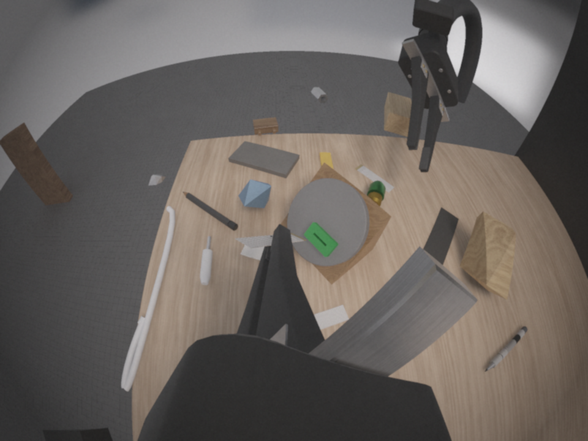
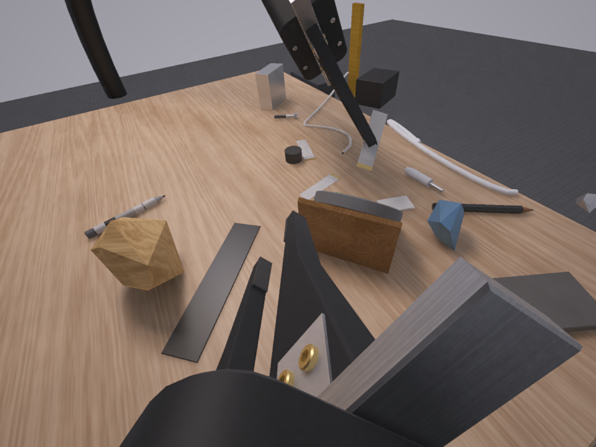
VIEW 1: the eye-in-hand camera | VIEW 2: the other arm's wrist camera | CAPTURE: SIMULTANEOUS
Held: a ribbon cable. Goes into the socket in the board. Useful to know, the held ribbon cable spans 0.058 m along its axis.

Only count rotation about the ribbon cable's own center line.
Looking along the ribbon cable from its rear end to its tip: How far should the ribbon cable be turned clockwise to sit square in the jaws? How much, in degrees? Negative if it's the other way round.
21
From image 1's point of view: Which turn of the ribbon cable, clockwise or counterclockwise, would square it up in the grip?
clockwise
